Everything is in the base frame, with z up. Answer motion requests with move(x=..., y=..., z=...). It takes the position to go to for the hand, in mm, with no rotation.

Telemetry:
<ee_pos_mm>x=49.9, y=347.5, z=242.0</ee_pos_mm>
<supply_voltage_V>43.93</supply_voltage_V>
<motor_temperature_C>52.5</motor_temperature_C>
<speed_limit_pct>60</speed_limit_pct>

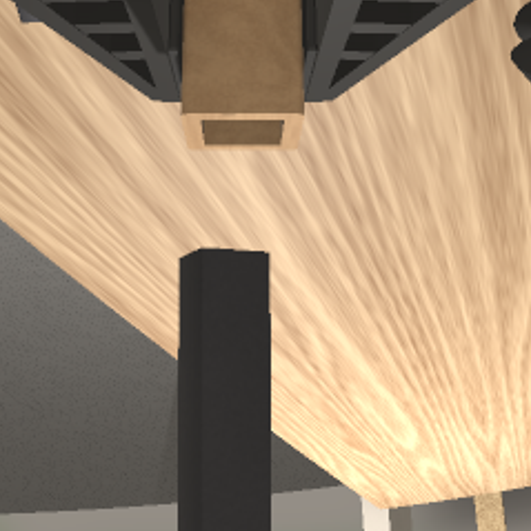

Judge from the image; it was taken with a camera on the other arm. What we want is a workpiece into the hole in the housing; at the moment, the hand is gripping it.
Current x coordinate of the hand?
49.9 mm
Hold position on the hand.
move(x=49.9, y=347.5, z=242.0)
